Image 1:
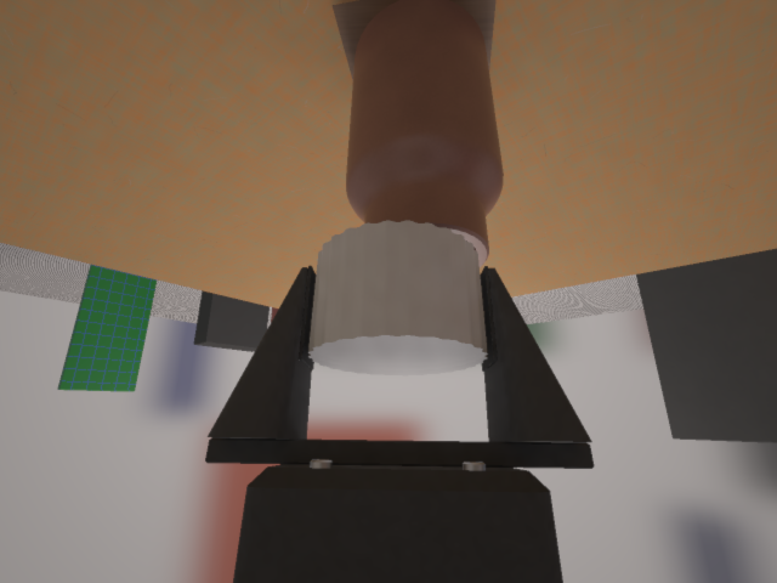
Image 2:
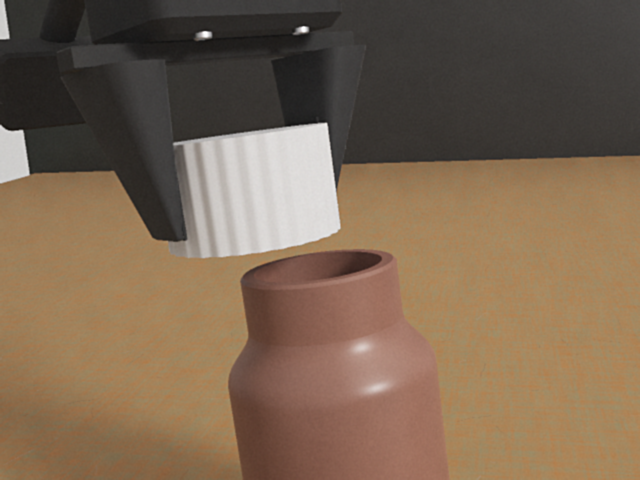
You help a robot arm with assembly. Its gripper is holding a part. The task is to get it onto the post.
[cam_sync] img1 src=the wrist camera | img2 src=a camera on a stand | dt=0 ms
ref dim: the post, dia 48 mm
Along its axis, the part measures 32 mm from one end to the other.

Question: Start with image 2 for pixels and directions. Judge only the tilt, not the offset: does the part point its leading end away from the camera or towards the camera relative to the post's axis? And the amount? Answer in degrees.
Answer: 0°
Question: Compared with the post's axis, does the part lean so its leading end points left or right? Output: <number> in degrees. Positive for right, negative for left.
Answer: 0
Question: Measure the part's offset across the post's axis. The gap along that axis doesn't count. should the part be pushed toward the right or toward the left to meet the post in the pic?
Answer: toward the right
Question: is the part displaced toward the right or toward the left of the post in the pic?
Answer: toward the left
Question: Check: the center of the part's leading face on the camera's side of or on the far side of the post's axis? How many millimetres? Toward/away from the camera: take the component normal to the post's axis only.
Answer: 6 mm to the far side
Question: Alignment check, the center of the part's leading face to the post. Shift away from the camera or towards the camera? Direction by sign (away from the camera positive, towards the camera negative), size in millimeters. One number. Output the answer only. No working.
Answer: -6
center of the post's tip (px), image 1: (425, 260)
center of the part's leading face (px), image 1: (397, 265)
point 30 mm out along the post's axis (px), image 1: (427, 335)
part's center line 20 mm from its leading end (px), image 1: (397, 322)
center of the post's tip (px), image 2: (317, 265)
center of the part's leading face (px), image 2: (255, 238)
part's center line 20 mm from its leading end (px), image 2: (245, 174)
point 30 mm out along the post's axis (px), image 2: (304, 168)
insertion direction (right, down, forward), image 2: [0.13, 0.98, 0.17]
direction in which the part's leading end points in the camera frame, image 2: [0.13, 0.98, 0.17]
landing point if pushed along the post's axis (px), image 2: (260, 270)
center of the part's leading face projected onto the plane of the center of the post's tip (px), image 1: (397, 239)
